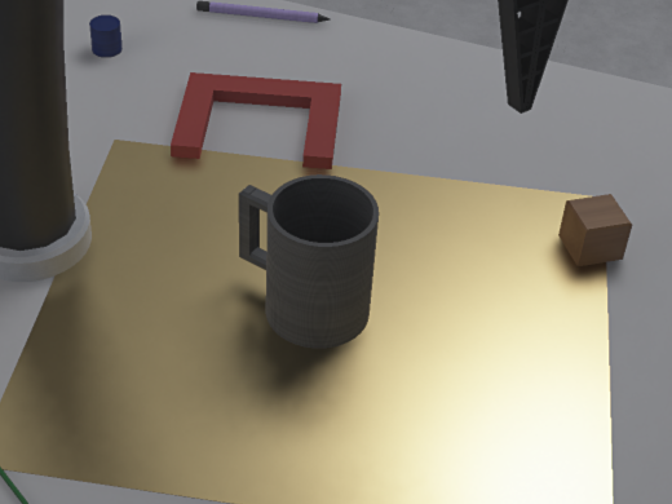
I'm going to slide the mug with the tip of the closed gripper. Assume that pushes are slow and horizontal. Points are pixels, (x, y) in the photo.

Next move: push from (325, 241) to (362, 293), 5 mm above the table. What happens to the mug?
It slides, and turns clockwise by about 35° (seen from above).

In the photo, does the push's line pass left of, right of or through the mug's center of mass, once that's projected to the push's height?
Right of it

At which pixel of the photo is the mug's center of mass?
(312, 264)

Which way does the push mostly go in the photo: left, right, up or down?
down
